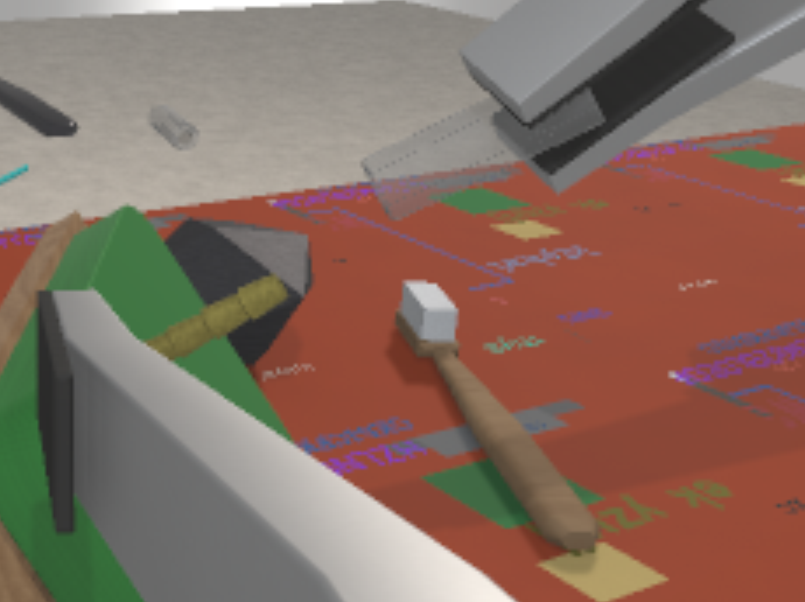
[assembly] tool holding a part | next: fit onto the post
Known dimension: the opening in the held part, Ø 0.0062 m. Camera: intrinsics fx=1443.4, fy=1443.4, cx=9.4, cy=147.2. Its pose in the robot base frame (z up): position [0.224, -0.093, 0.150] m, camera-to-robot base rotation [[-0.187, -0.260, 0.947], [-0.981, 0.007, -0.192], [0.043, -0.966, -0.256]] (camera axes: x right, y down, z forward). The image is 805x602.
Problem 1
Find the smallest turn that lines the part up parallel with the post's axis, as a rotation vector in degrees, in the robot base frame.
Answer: [-3, 1, 0]
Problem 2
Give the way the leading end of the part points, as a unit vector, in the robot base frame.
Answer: [0.32, 0.77, -0.55]
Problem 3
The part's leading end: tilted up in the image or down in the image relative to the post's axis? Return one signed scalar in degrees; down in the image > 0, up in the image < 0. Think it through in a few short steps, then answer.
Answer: Leading end at (377, 190)
30 mm back along its center line: (550, 107)
If it were straight, that would be at (545, 97)
The difference has a component of 11.3 px down in the image
At about 6.39 px/mm, that's 11.3 / 6.39 = 1.8 mm
Its back end leans asin(1.8 / 30) = 3° that way, so its leading end points up in the image
So: -3
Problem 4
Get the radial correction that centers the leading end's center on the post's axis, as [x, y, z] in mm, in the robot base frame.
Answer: [-8.7, 1.2, -3.0]
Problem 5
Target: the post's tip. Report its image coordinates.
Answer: (280, 285)
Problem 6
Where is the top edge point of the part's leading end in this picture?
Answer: (361, 160)
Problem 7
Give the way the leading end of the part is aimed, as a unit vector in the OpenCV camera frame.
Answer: [-0.84, 0.45, 0.29]
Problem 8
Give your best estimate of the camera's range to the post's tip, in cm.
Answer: 24.1 cm
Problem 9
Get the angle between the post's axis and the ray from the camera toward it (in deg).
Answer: 79
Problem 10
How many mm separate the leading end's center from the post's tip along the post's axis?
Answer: 20.4 mm
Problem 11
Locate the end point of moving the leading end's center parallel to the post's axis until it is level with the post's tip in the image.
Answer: (269, 250)
